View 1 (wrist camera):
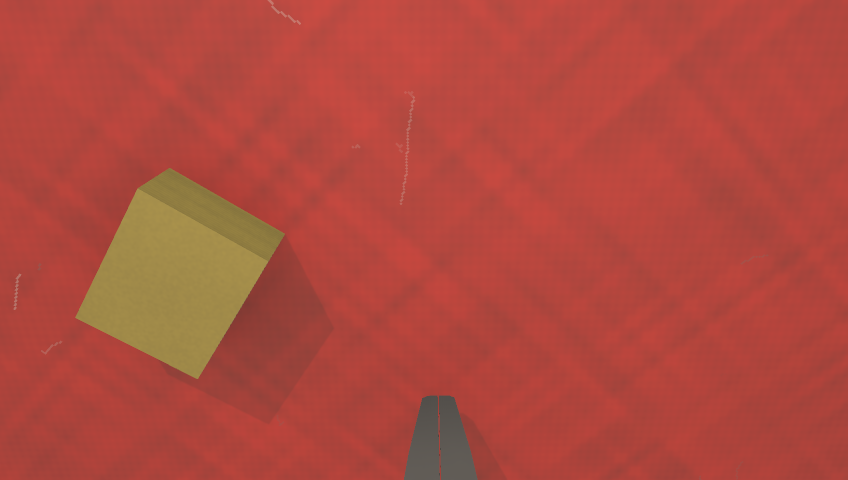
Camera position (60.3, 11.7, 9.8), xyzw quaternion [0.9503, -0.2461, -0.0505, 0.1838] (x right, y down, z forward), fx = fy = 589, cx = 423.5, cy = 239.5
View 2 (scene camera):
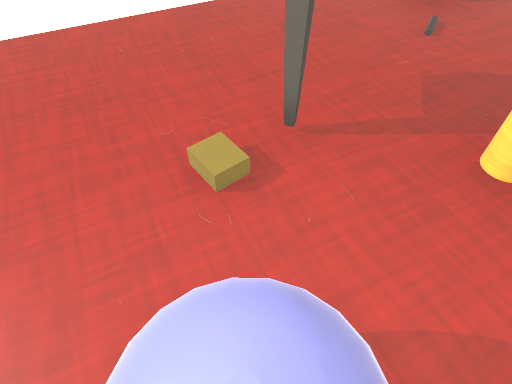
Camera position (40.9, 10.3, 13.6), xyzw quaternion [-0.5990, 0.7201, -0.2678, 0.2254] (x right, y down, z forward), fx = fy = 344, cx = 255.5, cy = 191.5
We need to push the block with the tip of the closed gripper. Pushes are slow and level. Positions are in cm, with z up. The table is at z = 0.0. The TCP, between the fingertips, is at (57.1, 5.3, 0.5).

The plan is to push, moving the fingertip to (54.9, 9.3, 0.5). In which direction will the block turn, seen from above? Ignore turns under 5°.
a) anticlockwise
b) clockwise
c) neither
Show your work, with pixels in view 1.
The push goes from (438, 406) to (221, 291).
In view 1, it goes mostly left.
The center of mass is at (183, 274). Projected to the push's height, it's at (186, 271).
The push's line passes through the center of mass.
Pushing left, through the center of mass, slides it with almost no turn.
Answer: c

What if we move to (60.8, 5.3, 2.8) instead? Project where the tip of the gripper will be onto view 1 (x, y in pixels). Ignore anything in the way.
(667, 403)

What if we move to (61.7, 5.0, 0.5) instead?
(676, 317)

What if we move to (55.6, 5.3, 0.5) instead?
(371, 436)
